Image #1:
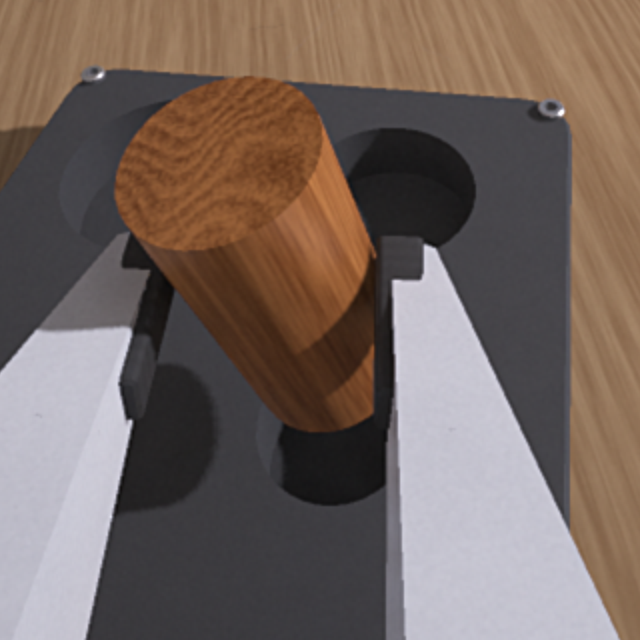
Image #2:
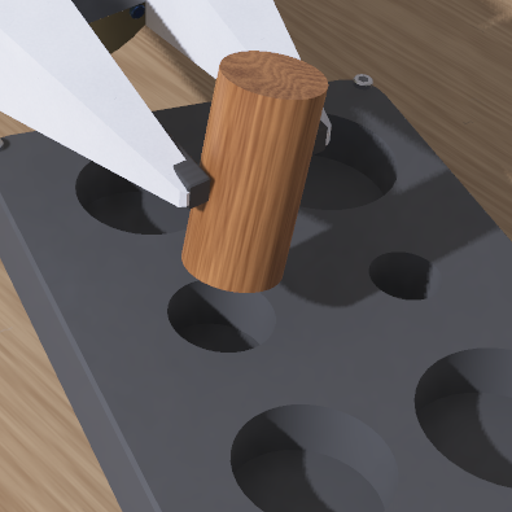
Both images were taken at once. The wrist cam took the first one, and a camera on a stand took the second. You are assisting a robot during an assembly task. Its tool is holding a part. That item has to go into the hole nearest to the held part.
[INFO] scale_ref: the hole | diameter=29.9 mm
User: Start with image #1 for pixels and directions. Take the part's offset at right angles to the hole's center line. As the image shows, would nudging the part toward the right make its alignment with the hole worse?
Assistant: Yes

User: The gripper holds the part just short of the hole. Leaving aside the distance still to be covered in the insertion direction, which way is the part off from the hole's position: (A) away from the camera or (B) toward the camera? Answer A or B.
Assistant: A

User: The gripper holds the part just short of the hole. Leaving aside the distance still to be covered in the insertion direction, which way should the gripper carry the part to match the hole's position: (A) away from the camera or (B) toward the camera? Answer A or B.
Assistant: B

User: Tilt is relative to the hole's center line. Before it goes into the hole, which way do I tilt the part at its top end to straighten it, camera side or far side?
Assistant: Far side

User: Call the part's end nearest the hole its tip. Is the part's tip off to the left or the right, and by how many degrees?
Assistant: The right, 10°
